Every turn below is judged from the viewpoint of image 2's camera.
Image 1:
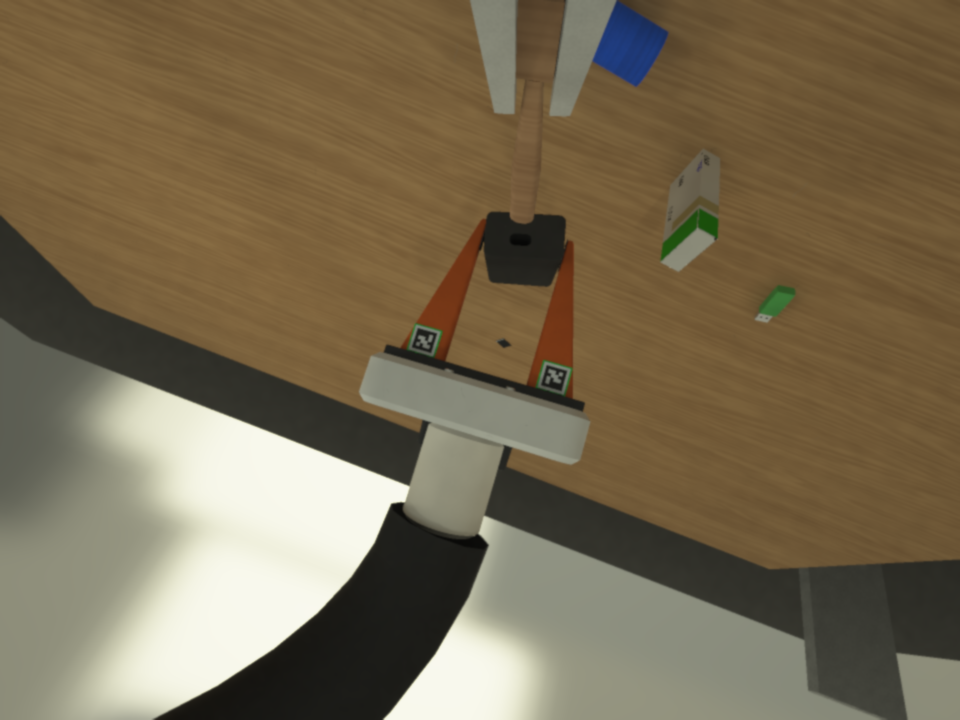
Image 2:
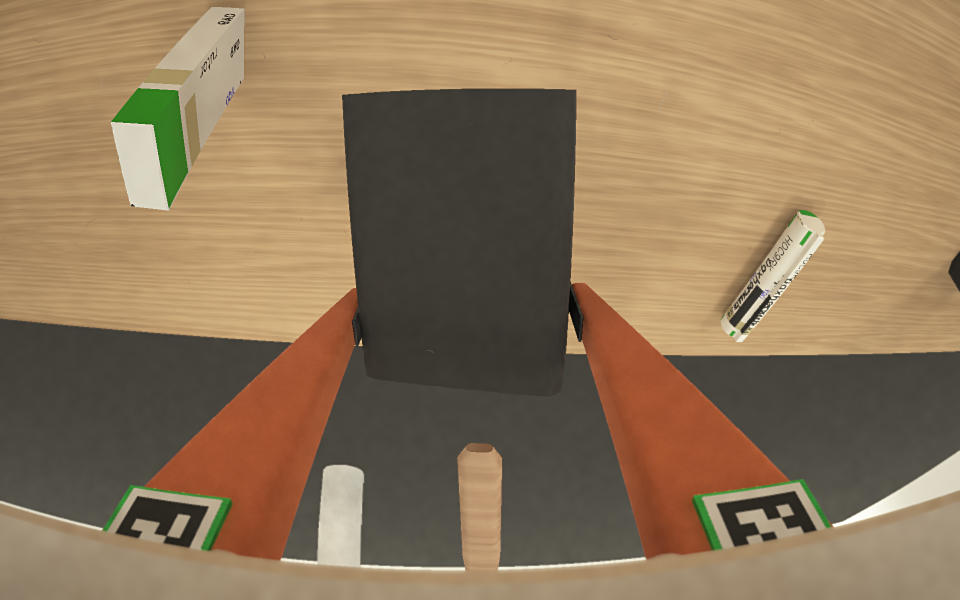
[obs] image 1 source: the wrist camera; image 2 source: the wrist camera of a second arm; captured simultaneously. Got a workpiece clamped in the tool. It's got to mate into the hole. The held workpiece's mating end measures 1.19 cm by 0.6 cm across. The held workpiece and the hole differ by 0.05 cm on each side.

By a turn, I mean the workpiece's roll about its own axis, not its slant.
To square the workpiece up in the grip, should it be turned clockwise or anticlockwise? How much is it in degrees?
Clockwise, 6 degrees

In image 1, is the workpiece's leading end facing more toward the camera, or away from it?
Away
